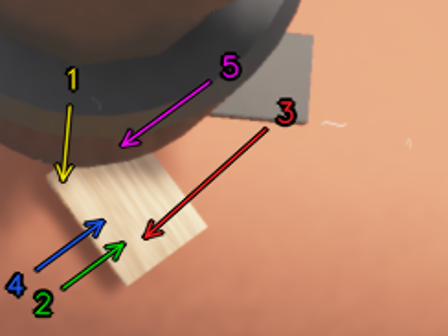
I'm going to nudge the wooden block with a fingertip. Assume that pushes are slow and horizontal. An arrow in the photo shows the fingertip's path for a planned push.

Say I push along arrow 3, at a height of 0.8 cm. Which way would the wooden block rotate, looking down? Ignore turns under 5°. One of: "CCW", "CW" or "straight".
CW
